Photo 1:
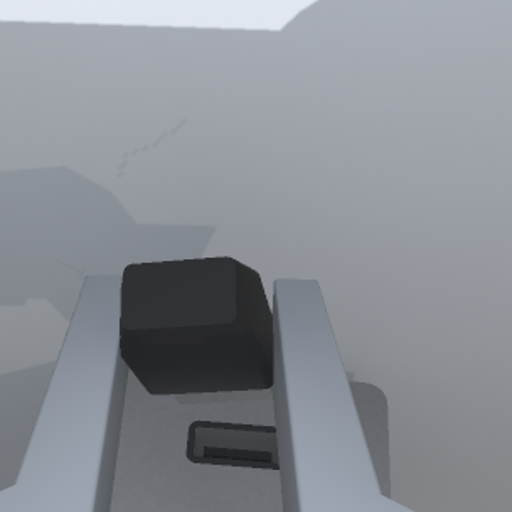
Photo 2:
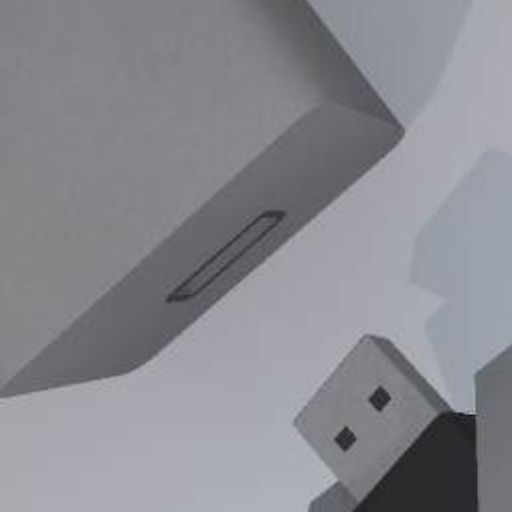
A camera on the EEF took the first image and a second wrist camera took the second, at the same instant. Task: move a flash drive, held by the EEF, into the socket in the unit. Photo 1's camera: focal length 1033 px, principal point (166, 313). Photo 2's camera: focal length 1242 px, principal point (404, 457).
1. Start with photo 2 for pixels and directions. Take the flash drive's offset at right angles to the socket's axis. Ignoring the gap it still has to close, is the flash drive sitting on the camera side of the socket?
Yes
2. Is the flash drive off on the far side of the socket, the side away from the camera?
No
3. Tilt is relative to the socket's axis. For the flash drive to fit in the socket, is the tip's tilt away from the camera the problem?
Yes
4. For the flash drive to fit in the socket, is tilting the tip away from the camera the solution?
No
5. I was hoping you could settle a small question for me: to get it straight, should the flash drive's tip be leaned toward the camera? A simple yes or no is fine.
Yes
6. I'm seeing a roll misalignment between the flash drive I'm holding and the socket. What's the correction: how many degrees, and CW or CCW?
3.7° CW
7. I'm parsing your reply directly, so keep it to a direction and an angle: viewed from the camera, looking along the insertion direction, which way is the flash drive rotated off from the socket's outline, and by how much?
counterclockwise 3.7°
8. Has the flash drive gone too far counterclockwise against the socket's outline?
Yes
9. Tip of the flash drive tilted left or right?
Left
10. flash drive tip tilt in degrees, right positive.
-3.8
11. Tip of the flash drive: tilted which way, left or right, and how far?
3.8° to the left
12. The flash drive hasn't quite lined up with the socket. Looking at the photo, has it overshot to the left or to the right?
It has overshot to the right.
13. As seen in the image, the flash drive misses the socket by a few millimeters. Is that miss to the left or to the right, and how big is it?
To the right, 2 mm
